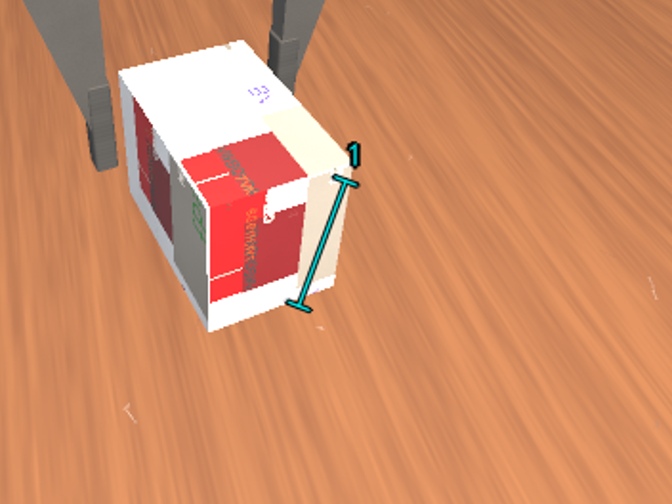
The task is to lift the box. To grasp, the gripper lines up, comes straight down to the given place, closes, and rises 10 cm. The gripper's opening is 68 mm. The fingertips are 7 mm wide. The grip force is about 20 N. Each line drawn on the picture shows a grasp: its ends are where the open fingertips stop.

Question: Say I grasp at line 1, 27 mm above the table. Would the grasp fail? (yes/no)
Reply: yes
